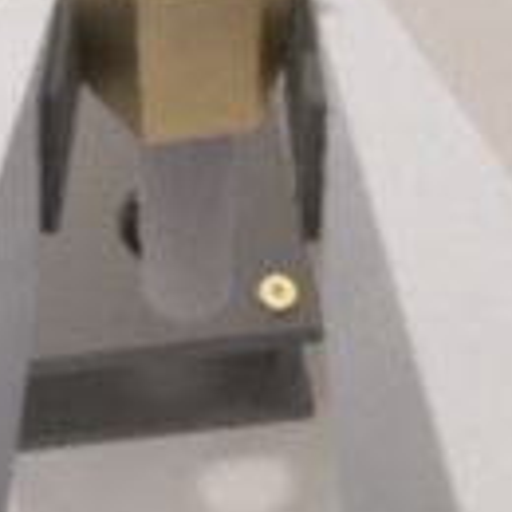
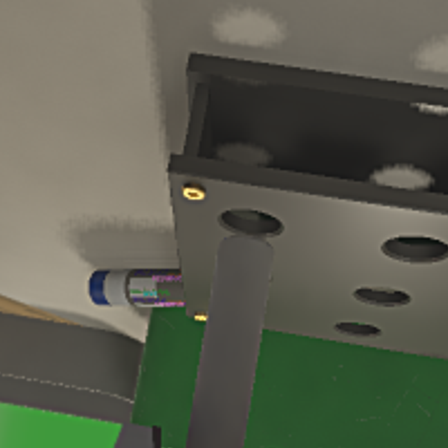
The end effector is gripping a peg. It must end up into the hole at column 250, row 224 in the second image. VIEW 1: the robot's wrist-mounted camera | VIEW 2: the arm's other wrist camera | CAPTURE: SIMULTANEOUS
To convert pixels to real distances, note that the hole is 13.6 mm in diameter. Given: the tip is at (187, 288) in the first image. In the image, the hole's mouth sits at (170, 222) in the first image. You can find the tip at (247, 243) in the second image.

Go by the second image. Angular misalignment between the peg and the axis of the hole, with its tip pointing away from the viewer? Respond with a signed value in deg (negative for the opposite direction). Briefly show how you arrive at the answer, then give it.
If it were straight, the peg would be seen about 69° from end-on
It's seen about 69° from end-on
Its back end leans 69 - 69 = 0°
So: 0

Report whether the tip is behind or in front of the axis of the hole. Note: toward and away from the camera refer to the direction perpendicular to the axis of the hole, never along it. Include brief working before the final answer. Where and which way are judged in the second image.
The second image: tip at (247, 243), hole at (250, 224)
The first image: tip at (187, 288), hole at (170, 222)
Let g be the gap along the axis, d the offset away from the second image's camera, and s the offset to the right in the second image
s ≈ 0.0 mm
In the second image it looks 3.7 mm out along the axis: 0.92 g + 0.38 d = 3.7
In the first image it looks -8.2 mm out along the axis: 0.56 g + 0.82 d - 0.11 s = -8.2
Solving: g = 11.4 mm, d = -17.8 mm
So: in front

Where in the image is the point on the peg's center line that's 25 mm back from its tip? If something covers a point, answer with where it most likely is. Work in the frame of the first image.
(185, 171)

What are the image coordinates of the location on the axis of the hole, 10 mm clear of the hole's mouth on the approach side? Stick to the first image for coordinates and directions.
(170, 180)

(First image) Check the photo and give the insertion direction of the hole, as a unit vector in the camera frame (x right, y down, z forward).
[0.04, 0.64, 0.76]

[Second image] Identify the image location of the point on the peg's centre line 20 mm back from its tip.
(231, 341)

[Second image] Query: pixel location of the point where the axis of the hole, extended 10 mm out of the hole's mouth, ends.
(242, 267)

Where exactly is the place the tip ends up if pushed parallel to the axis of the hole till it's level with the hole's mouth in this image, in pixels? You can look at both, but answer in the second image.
(257, 188)

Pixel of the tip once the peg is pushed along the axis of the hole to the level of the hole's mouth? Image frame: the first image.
(186, 334)

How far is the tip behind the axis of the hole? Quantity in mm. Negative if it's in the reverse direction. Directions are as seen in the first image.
-17.6
